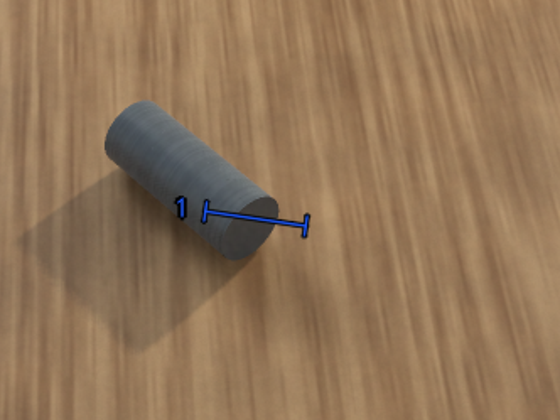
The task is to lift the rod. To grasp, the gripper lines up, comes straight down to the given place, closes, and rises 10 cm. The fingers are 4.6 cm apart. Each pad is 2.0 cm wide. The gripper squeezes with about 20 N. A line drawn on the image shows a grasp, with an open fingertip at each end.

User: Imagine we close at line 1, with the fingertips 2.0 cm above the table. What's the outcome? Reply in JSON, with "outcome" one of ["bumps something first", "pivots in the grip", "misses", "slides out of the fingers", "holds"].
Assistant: {"outcome": "bumps something first"}
